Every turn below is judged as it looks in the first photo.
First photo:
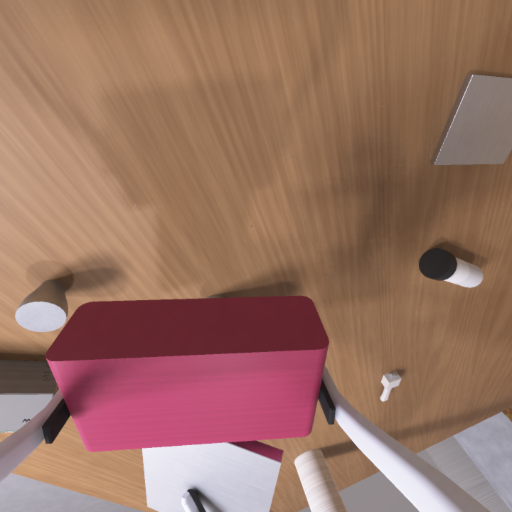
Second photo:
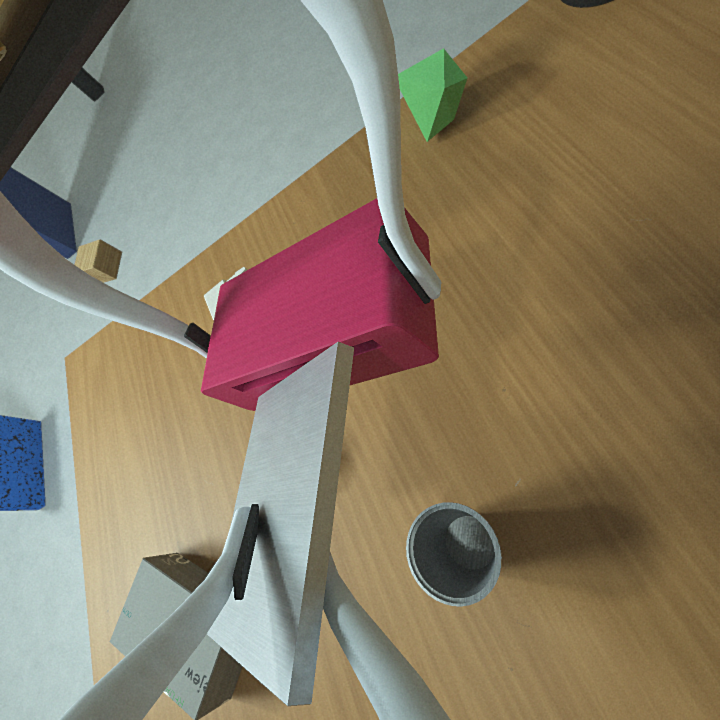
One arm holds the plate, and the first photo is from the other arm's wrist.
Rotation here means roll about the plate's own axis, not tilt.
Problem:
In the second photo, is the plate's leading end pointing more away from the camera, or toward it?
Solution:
away
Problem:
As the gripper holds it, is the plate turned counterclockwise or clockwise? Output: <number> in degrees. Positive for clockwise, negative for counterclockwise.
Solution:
-28
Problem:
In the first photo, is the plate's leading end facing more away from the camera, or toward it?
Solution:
toward
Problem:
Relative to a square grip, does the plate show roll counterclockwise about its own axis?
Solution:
yes
